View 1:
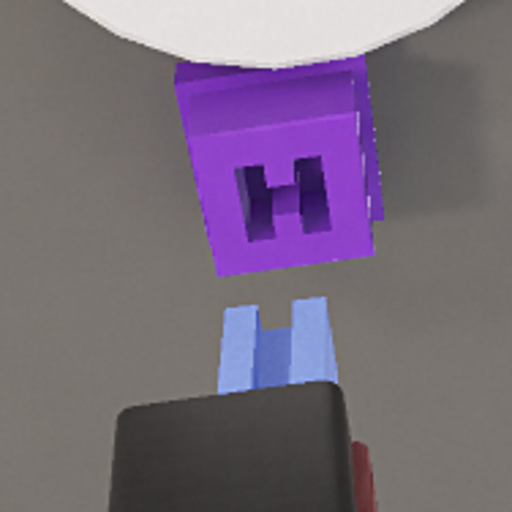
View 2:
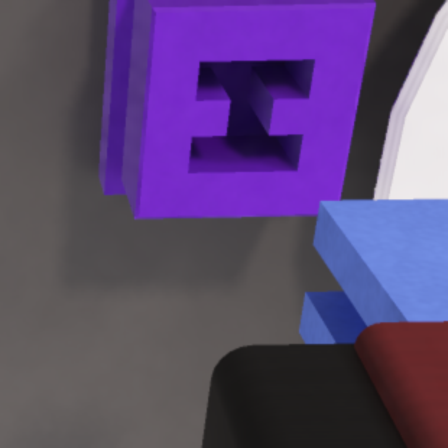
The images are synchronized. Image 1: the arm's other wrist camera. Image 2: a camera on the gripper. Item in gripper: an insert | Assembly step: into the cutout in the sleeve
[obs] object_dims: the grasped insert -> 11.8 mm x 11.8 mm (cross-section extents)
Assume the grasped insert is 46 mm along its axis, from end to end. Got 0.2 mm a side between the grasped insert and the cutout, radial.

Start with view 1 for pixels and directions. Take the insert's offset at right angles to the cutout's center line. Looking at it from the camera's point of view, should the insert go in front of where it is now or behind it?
behind
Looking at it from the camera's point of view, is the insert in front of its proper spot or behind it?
front
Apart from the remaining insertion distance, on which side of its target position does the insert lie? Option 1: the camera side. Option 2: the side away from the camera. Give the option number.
1
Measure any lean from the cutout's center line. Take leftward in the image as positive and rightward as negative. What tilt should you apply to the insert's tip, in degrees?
2°
